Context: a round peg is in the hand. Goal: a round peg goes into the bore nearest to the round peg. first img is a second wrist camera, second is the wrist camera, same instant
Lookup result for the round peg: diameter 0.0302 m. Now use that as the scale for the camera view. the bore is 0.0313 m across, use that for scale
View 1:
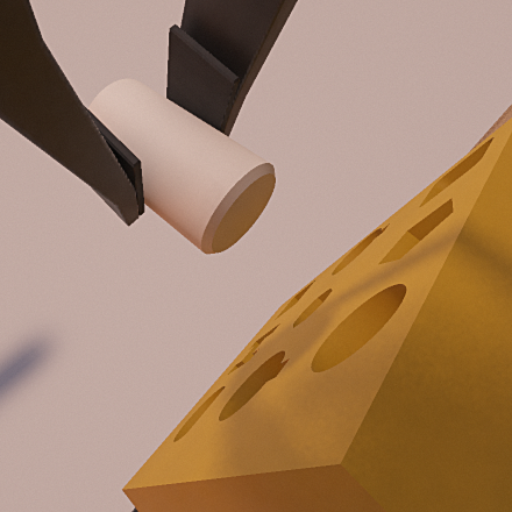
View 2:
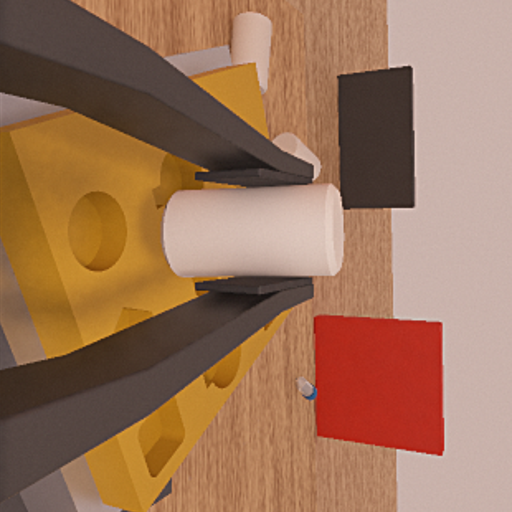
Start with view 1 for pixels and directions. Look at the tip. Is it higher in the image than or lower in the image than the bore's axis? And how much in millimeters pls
higher, 2.7 mm
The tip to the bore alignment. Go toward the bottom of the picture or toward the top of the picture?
down
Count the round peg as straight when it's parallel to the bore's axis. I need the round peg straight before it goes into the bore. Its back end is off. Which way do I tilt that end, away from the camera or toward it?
Toward the camera.
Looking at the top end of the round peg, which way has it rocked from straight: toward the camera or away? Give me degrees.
Away from the camera, 9.5°
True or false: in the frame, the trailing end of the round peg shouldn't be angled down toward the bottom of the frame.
True
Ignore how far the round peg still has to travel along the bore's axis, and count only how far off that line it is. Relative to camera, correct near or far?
Far
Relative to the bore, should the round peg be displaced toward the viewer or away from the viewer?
Away from the viewer
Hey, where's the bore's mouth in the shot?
(355, 327)
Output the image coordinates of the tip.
(244, 215)
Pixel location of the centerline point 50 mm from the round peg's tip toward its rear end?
(126, 129)
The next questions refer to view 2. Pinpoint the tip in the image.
(178, 233)
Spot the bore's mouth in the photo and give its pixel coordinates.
(99, 231)
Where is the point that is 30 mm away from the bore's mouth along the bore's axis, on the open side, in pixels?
(162, 230)
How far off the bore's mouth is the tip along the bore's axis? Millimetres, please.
39.8 mm
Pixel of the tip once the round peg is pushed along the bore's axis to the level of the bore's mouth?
(91, 234)
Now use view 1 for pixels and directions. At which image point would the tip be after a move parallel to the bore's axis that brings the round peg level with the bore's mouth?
(366, 322)
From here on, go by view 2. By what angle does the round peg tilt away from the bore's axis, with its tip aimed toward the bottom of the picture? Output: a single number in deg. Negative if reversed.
1.1
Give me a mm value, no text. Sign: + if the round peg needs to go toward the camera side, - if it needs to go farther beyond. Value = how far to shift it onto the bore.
-4.2
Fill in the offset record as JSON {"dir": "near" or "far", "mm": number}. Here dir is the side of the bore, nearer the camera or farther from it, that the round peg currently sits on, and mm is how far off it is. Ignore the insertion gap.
{"dir": "near", "mm": 4.2}
